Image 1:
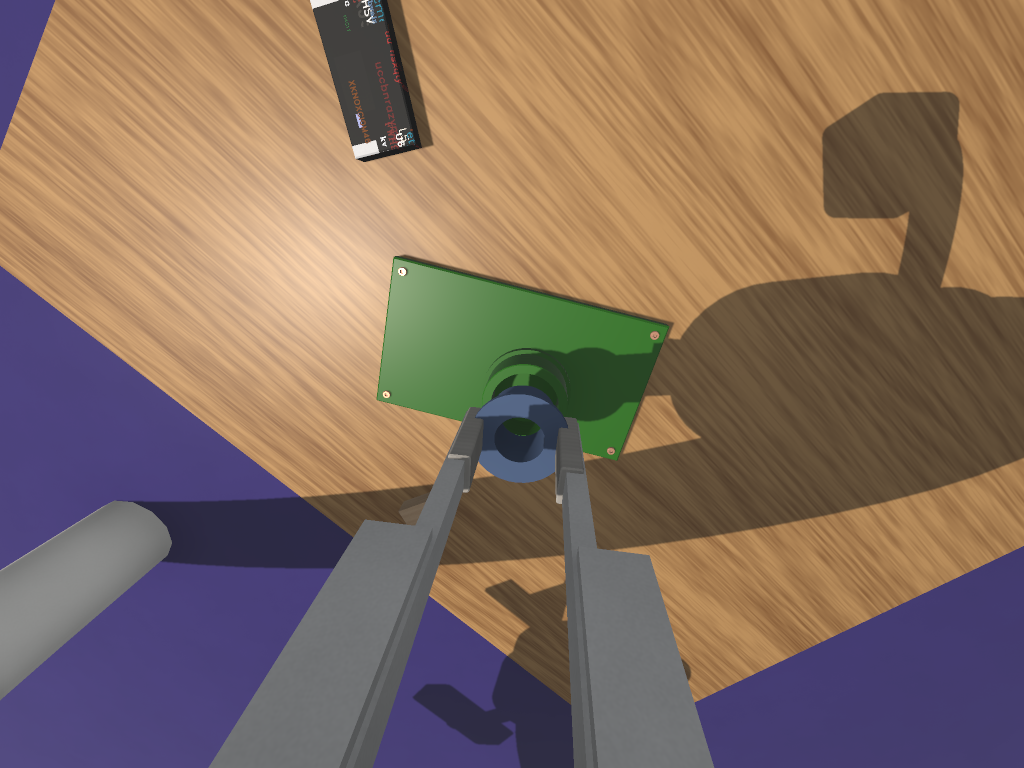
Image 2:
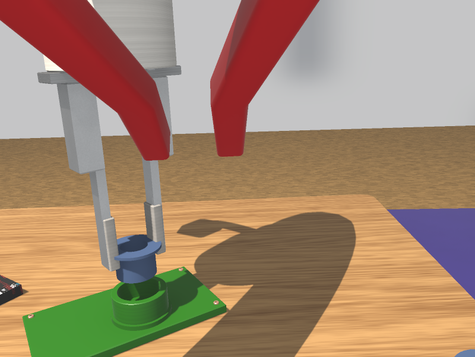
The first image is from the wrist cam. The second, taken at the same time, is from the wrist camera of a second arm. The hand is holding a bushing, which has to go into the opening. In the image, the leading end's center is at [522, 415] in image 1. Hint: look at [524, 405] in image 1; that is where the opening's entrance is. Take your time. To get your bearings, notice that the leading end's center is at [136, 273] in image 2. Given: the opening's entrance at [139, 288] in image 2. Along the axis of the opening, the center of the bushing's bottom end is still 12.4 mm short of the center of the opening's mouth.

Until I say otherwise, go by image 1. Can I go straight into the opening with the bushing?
Yes. It's lined up and straight, so slide it straight in.
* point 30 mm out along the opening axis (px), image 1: [519, 436]
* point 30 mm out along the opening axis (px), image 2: [134, 251]
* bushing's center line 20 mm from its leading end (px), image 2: [134, 247]
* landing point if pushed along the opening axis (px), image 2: [138, 288]
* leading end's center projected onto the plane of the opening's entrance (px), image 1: [524, 404]
